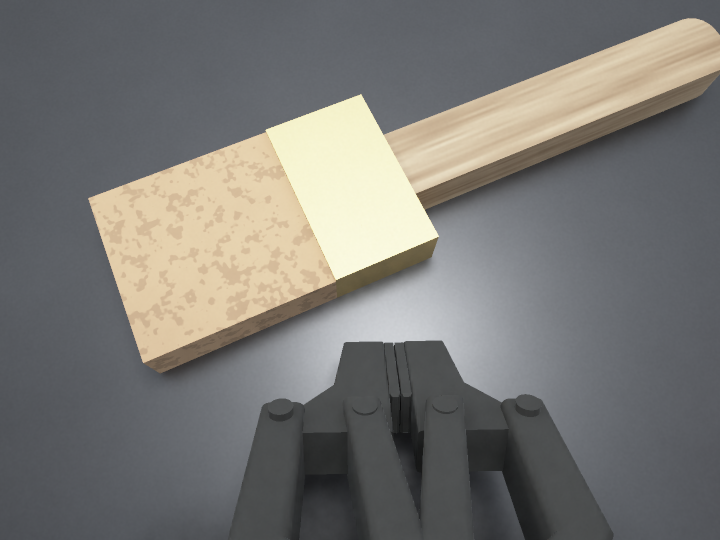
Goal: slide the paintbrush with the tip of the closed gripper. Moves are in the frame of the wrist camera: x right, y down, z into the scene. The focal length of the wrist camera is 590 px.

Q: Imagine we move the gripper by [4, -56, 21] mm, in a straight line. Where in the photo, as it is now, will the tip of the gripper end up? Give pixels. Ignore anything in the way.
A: [406, 132]

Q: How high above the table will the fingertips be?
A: 7 mm

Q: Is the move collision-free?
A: No.

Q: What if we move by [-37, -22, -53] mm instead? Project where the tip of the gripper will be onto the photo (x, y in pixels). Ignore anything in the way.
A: [140, 258]

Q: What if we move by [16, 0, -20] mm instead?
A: [481, 376]
